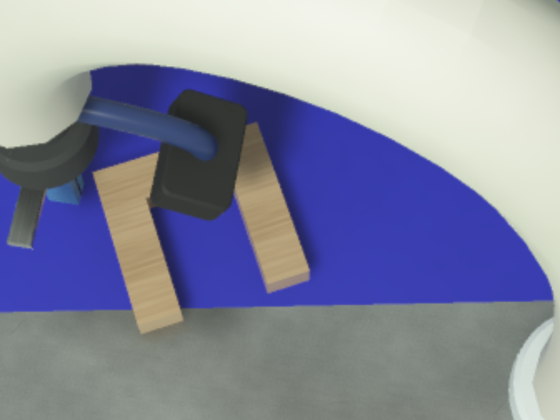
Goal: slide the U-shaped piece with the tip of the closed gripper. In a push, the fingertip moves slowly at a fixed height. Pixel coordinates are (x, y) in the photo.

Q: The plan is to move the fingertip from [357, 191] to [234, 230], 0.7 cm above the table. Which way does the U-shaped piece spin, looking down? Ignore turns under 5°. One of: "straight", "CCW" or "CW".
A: CW

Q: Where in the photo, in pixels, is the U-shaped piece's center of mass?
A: [196, 214]

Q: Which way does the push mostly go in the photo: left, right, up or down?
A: left
